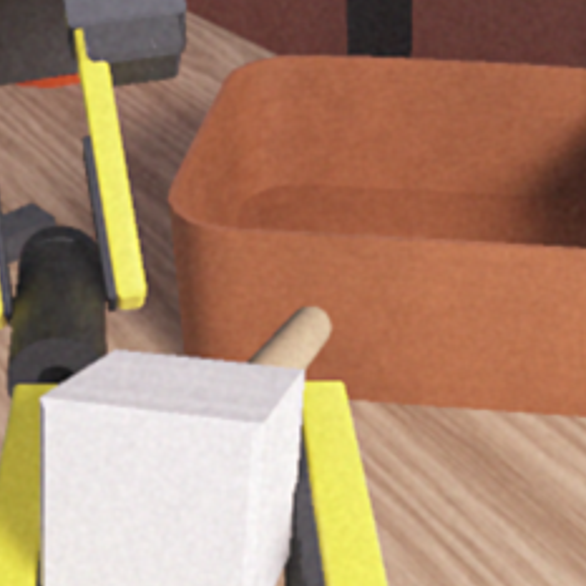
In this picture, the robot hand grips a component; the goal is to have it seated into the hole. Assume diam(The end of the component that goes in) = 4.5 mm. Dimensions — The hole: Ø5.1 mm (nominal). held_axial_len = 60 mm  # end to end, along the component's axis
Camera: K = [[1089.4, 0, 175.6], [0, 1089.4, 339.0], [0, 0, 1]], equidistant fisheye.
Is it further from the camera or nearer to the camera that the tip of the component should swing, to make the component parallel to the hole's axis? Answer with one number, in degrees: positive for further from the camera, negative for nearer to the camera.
-21
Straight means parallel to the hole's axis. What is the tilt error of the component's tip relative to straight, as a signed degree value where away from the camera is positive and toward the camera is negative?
+21°
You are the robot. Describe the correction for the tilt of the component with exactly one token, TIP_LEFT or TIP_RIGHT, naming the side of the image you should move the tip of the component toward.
TIP_LEFT
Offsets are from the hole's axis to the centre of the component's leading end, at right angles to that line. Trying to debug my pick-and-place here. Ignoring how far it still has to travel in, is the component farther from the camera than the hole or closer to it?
Closer
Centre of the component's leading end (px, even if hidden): (310, 325)
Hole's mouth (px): (57, 383)
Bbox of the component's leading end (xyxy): [295, 310, 325, 340]
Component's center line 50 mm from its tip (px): (189, 468)
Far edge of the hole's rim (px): (61, 400)
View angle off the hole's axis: 32°
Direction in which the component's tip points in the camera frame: [0.27, -0.20, 0.94]
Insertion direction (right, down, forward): [-0.08, -0.50, 0.86]
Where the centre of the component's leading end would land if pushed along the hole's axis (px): (293, 281)
